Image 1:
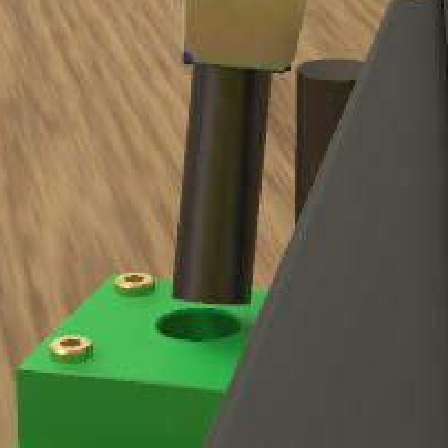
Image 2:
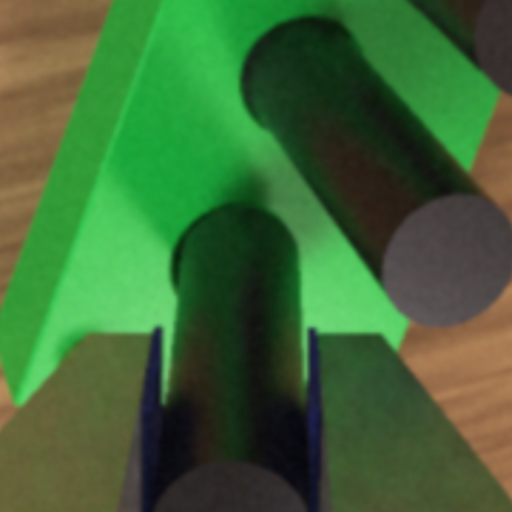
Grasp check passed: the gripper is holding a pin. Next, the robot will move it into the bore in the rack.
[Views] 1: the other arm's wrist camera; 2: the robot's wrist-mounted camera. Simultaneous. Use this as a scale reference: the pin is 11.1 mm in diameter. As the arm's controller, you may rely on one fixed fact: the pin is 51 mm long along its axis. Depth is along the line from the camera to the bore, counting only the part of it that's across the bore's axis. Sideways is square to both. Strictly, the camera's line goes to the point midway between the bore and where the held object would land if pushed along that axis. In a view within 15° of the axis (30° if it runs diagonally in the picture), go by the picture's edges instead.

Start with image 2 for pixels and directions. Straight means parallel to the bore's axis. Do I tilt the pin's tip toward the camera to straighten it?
Yes.
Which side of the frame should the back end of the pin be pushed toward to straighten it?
Right
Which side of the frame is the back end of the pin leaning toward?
Left
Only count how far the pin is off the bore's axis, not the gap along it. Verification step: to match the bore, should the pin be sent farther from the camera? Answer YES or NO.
YES
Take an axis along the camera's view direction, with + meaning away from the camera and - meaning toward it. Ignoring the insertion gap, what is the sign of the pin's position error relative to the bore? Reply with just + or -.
-
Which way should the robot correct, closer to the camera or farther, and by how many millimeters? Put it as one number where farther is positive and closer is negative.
+1 mm
